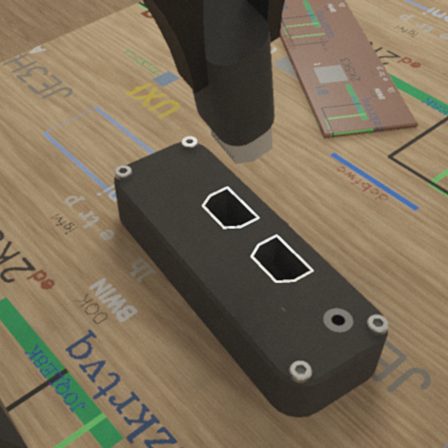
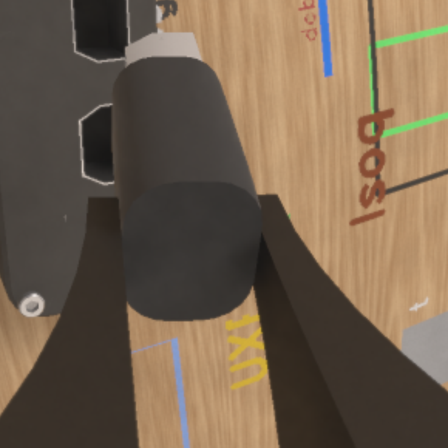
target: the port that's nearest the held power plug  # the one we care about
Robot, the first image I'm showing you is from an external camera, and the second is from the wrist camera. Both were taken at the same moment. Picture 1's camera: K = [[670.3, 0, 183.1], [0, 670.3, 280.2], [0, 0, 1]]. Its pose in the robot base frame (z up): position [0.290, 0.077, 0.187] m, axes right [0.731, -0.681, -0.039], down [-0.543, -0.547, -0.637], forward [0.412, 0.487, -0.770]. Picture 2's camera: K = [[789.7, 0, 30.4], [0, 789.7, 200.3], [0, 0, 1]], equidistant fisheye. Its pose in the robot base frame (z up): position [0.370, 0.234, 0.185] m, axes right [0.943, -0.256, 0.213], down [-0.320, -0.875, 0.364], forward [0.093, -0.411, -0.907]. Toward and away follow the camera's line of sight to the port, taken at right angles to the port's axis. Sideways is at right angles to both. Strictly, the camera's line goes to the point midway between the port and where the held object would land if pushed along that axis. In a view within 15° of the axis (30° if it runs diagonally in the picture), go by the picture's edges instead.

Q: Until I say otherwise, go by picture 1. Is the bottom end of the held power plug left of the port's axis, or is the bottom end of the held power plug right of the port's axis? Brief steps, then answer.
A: Tip at (239, 139), port at (228, 209)
Gap along the axis ≈ 34.7 mm
Pushed straight in, it lands at (236, 219)
Its miss has a component of 8.9 px right
Scale that way ≈ 2.85 px/mm
Offset = 8.9 / 2.85 = 3.1 mm
Answer: right
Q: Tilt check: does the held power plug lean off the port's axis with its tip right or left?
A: right
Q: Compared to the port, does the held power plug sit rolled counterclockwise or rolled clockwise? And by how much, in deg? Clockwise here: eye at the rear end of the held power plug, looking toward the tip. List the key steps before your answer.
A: Across its tip, its midline runs from (223, 150) to (255, 128)
Matched to the port, that would run from (223, 150) to (254, 128)
So it's rolled about 0°
Answer: 0°
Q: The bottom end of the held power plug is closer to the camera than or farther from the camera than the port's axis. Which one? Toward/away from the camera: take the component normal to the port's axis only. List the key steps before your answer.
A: Picture 1: tip at (239, 139), port at (228, 209)
Picture 2: tip at (158, 79), port at (100, 19)
Let g be the gap along the axis, d the offset away from picture 1's camera, and s the offset to the right in picture 1
s ≈ 3.1 mm
In picture 1 it looks 21.5 mm out along the axis: 0.71 g + 0.7 d - 0.01 s = 21.5
In picture 2 it looks 4.9 mm across the axis (down is positive): -1.0 d + 0.08 s = 4.9
Solving: g = 34.9 mm, d = -4.7 mm
Answer: closer
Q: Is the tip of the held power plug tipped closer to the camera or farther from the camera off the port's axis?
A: farther
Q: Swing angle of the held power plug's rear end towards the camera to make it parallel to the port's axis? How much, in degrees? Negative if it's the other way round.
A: -19
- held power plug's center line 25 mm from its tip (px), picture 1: (231, 90)
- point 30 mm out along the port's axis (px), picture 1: (229, 141)
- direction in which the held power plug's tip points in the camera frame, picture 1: [0.16, 0.35, 0.92]
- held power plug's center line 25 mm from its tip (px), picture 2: (172, 151)
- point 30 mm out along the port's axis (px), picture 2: (148, 43)
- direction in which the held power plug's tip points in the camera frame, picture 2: [0.05, -0.57, 0.82]
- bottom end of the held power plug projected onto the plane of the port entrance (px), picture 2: (101, 44)
